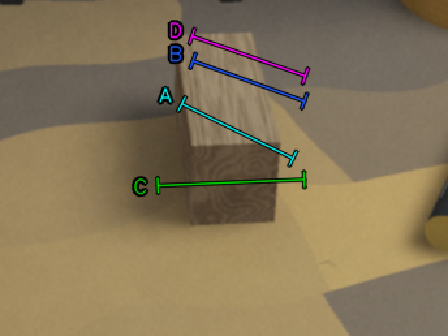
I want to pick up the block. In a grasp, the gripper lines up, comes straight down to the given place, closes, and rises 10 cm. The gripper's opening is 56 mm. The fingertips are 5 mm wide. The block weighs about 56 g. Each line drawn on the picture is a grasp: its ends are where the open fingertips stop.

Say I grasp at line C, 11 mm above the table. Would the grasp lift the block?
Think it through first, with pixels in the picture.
Open fingertips: [157, 185] and [304, 179]
Way in: clear.
The fingers overlap it by 26 mm from their tips.
Width at the pads: 31 mm
Once gripped, the pads press on it head-on.
Weight: about 56 g
Center of mass: [222, 124], 28 mm horizontally from the middle of where it's gripped
The pads can hold that.
Answer: Yes
